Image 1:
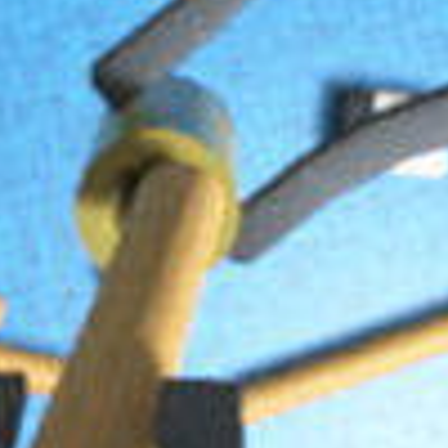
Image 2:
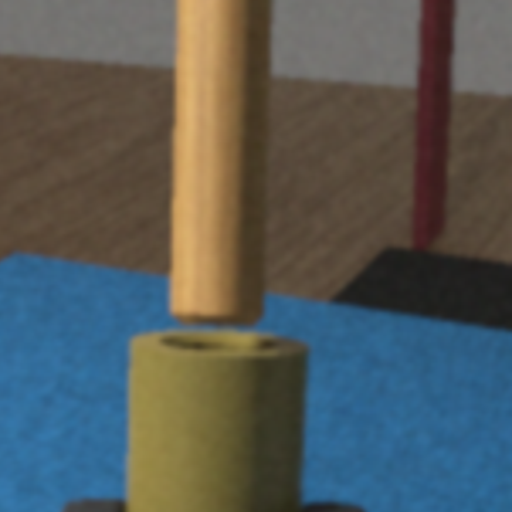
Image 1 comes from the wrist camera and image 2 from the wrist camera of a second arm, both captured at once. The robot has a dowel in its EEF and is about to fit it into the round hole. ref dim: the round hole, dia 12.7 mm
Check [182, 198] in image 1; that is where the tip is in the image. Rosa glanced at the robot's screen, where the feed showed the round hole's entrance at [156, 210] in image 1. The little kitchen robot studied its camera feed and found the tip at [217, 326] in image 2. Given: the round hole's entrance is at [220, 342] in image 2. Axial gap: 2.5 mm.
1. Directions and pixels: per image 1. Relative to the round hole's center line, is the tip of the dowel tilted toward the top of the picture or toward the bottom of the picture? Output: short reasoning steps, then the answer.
Tip at [182, 198]
50 mm back along its center line: [122, 366]
If it were straight, that would be at [169, 325]
The difference has a component of 43.1 px toward the bottom of the picture
At about 9.49 px/mm, that's 43.1 / 9.49 = 4.5 mm
Its rear end leans asin(4.5 / 50) = 5° that way, so its tip points toward the top of the picture
So: Up
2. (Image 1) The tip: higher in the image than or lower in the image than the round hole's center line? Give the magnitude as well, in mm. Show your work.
Tip at [182, 198], round hole at [156, 210]
Gap along the axis ≈ 2.5 mm
Pushed straight in, it lands at [182, 193]
Its miss has a component of 18.1 px toward the top of the picture
Scale that way ≈ 7.41 px/mm
Offset = 18.1 / 7.41 = 2.4 mm
So: Higher, 2.4 mm
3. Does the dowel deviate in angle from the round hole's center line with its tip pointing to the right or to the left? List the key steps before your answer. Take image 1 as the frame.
Tip at [182, 198]
50 mm back along its center line: [122, 366]
If it were straight, that would be at [169, 325]
The difference has a component of 47.0 px to the left
At about 10.03 px/mm, that's 47.0 / 10.03 = 4.7 mm
Its rear end leans asin(4.7 / 50) = 5° that way, so its tip points to the right
So: Right
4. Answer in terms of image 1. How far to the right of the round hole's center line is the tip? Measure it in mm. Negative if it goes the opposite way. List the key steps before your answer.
Tip at [182, 198], round hole at [156, 210]
Gap along the axis ≈ 2.5 mm
Pushed straight in, it lands at [182, 193]
Its miss has a component of 26.1 px to the right
Scale that way ≈ 7.66 px/mm
Offset = 26.1 / 7.66 = 3.4 mm
So: 3.4
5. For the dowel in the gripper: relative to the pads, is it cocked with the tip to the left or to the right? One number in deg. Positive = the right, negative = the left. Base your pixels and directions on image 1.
5
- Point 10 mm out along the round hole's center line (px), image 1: [153, 231]
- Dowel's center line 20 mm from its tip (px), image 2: [221, 155]
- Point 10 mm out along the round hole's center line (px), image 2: [222, 260]
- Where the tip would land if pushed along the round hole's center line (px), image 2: [216, 347]
